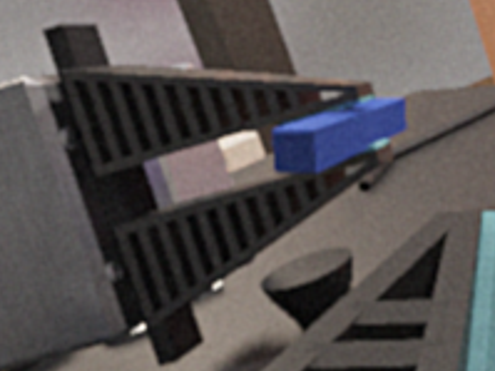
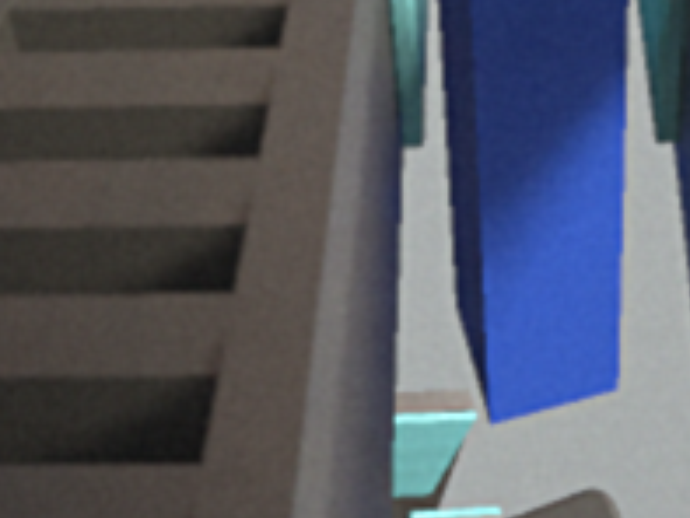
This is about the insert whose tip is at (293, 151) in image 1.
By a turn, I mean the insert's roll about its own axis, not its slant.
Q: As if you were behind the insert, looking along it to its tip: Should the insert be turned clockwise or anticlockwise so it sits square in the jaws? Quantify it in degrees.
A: 15° clockwise
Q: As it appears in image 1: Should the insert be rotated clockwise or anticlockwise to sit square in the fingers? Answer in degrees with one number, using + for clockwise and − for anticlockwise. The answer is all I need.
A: -15
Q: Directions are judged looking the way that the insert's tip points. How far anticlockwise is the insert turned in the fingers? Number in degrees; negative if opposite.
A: 15
